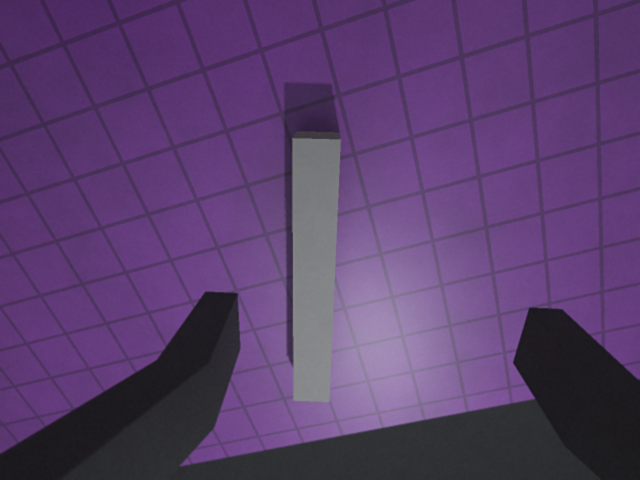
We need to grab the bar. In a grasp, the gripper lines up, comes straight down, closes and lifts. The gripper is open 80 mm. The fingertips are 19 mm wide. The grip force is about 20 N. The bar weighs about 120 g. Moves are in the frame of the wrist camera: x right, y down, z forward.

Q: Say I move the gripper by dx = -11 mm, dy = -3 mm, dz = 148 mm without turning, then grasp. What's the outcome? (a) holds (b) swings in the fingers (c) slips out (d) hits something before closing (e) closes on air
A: a
